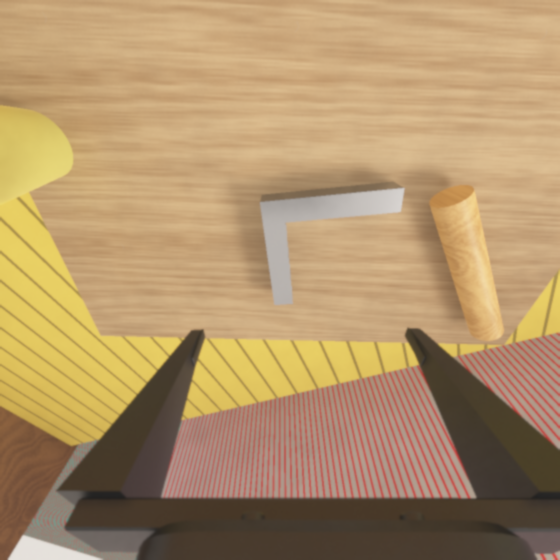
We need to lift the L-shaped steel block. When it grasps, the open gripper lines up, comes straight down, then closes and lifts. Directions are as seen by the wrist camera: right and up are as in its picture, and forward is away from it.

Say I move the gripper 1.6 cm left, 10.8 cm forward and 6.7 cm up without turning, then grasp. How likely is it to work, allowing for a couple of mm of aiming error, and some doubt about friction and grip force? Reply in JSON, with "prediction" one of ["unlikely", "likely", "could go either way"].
{"prediction": "could go either way"}

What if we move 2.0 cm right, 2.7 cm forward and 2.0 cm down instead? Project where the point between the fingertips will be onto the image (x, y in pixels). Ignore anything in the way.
[333, 357]

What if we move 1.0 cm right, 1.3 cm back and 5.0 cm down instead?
[331, 456]
